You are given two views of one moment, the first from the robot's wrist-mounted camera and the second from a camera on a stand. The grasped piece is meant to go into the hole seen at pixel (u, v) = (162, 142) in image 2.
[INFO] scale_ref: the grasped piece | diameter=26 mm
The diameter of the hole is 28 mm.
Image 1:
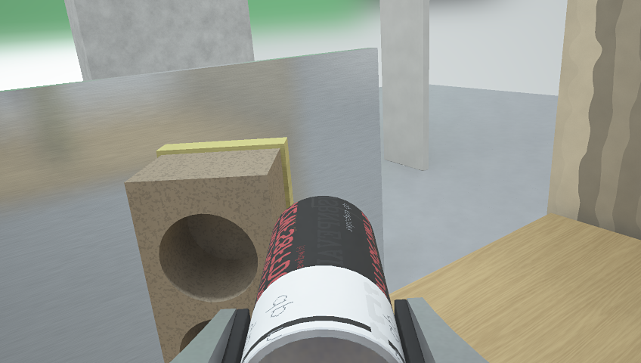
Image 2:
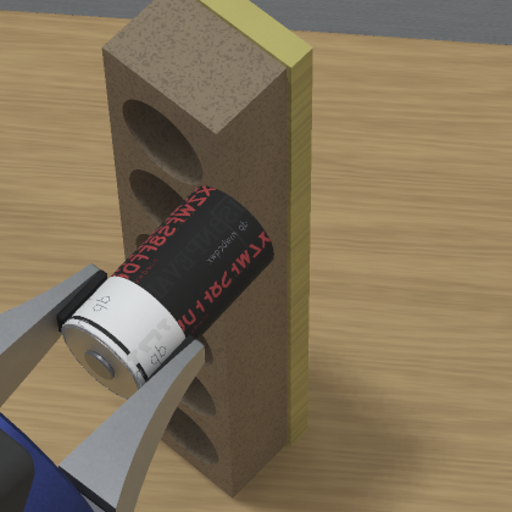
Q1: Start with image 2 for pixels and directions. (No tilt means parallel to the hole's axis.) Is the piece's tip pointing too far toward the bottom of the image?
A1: No
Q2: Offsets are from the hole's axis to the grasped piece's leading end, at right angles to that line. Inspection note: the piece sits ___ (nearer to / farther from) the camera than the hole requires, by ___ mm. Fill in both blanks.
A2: Nearer to, 21 mm
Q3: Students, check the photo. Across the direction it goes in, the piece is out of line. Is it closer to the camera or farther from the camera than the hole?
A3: Closer
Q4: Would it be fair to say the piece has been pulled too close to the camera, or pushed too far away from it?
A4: pulled
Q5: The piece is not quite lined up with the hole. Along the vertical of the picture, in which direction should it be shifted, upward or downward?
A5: Upward
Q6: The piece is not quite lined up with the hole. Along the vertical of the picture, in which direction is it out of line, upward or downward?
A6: Downward
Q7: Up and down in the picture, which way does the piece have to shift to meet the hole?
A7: Up
